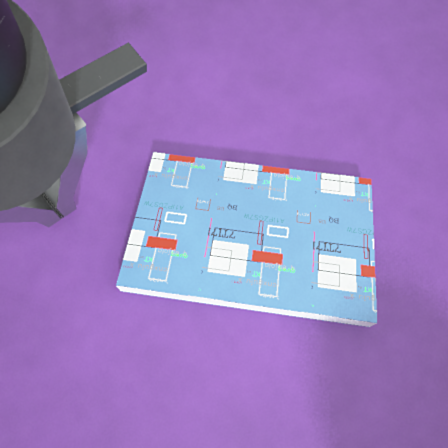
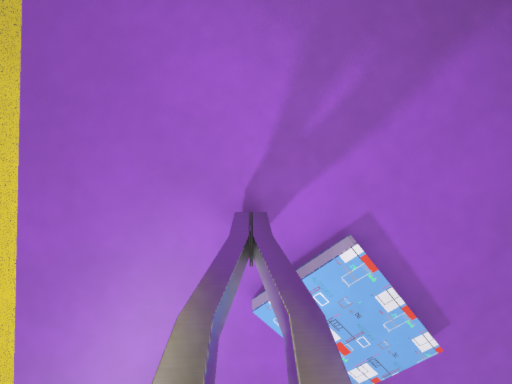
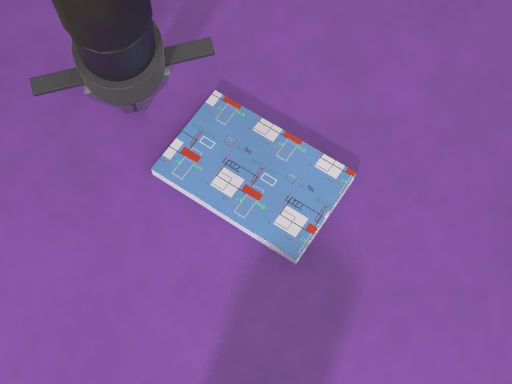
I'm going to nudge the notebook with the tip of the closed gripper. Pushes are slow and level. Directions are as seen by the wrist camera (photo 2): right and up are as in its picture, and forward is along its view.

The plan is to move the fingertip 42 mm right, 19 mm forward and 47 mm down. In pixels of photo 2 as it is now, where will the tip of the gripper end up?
[311, 286]

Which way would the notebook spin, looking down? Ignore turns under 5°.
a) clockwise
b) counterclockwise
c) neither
c
